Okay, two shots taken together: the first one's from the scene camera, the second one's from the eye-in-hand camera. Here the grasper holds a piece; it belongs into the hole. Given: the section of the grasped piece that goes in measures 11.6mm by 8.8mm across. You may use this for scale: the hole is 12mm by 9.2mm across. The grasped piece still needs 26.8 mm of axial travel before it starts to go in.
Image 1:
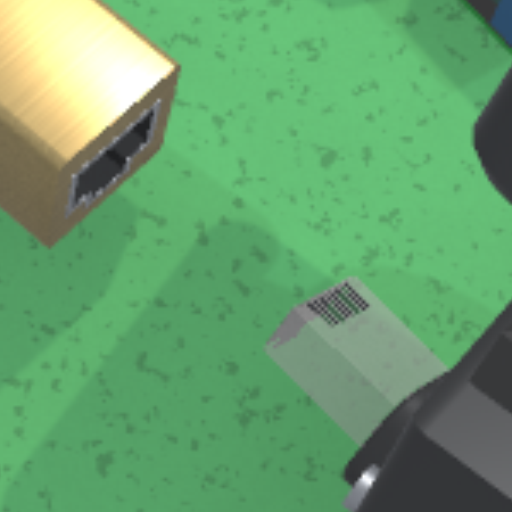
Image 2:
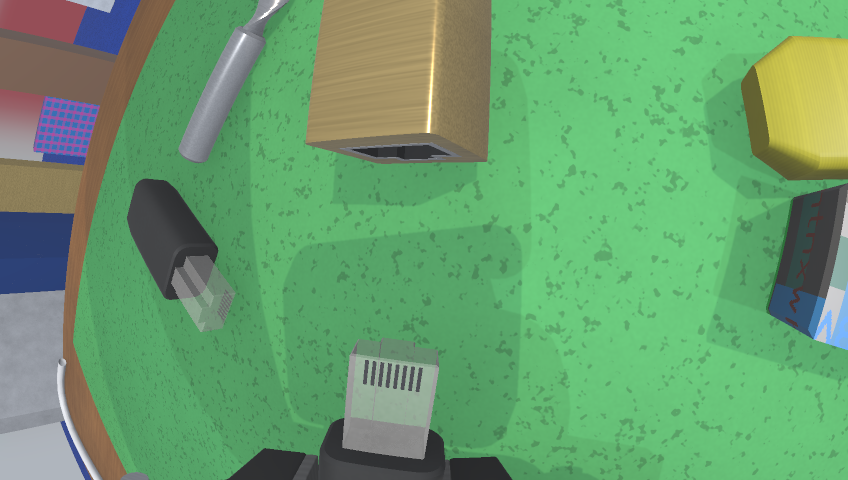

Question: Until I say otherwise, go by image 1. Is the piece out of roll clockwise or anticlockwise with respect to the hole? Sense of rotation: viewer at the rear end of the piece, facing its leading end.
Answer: Clockwise
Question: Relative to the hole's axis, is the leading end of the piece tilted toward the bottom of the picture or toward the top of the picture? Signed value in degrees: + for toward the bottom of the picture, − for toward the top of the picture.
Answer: -5
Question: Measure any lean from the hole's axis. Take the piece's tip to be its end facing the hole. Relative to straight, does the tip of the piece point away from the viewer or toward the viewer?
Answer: away
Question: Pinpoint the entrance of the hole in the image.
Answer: [112, 158]
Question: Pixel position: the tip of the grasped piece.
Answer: [308, 311]
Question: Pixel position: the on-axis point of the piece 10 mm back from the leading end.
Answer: [375, 378]
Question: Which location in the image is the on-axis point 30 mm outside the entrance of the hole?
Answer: [324, 337]
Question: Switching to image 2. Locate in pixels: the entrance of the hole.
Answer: [400, 151]
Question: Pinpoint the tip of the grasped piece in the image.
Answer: [396, 351]
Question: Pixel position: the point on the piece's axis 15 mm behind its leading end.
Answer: [384, 443]
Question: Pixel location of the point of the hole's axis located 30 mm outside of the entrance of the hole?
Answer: [388, 371]
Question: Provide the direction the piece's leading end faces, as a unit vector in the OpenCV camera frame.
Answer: [0.13, -0.99, -0.08]
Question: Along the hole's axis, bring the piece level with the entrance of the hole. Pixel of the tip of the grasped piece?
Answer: [407, 151]
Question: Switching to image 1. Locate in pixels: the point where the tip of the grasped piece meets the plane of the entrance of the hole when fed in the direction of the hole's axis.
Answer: [119, 152]
